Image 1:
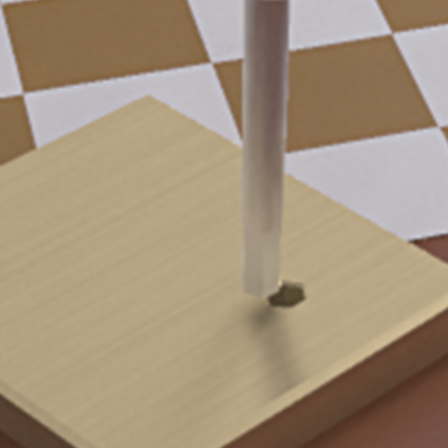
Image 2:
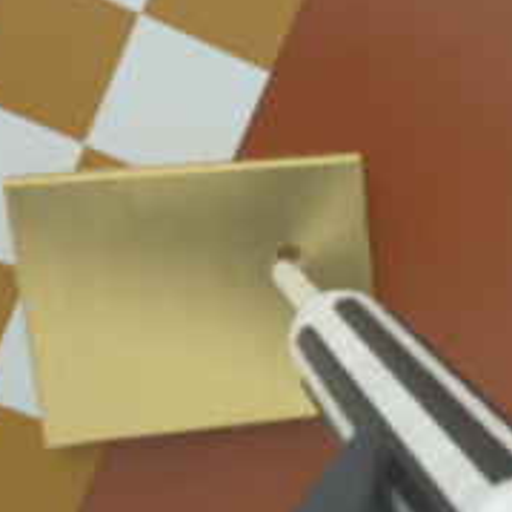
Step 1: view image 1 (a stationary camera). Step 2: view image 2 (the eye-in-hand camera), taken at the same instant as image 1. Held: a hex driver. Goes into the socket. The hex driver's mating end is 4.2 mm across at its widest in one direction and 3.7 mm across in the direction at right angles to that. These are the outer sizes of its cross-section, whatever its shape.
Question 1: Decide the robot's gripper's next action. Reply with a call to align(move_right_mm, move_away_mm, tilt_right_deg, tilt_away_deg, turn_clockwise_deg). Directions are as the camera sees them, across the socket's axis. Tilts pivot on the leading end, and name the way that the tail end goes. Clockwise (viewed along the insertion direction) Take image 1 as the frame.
align(2.5, 0.4, -7, 10, -6)
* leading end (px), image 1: (260, 286)
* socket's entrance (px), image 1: (285, 294)
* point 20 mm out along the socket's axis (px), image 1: (263, 134)
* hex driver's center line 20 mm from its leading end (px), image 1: (263, 145)
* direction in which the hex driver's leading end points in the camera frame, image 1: [-0.17, 0.61, 0.77]
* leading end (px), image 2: (283, 271)
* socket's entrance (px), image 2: (289, 255)
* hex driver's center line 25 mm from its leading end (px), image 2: (312, 305)
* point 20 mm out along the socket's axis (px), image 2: (283, 282)
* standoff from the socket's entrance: 1.8 mm
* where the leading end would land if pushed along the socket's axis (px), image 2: (284, 269)
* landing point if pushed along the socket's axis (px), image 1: (262, 299)
